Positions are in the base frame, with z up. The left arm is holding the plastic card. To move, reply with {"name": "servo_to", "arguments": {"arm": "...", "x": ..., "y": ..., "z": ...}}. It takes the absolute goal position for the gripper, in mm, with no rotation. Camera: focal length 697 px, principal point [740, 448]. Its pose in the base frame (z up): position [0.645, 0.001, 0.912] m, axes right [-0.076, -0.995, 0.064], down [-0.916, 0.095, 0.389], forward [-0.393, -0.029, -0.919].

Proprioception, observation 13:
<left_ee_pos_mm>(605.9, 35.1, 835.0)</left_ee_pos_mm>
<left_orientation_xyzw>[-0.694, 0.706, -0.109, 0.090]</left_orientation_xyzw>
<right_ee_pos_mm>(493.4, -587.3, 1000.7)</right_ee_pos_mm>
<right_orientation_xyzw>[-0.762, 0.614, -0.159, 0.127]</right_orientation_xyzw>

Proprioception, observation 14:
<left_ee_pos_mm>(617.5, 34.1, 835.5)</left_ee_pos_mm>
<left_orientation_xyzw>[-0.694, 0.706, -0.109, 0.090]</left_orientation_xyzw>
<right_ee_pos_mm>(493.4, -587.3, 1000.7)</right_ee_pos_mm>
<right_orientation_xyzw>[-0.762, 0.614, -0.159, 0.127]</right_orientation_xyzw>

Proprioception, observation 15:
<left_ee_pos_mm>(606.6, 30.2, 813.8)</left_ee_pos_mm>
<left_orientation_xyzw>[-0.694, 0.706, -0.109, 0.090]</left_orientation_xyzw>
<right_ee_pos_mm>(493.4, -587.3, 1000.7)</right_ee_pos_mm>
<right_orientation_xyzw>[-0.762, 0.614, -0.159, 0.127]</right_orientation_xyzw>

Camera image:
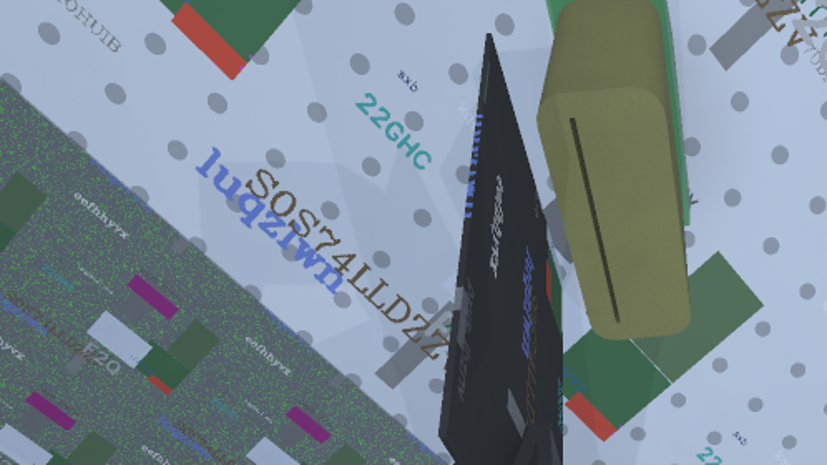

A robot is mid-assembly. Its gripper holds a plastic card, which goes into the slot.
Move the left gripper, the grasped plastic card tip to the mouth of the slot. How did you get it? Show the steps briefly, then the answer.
Now at (606.6, 30.2, 813.8)
Move by (-14.6, -9.1, -19.8)
x: 606.6 - 14.6 = 592.0
y: 30.2 - 9.1 = 21.1
z: 813.8 - 19.8 = 794.0
Final answer: {"name": "servo_to", "arguments": {"arm": "left", "x": 592.0, "y": 21.1, "z": 794.0}}
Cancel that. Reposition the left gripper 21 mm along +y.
{"name": "servo_to", "arguments": {"arm": "left", "x": 606.6, "y": 51.2, "z": 813.8}}
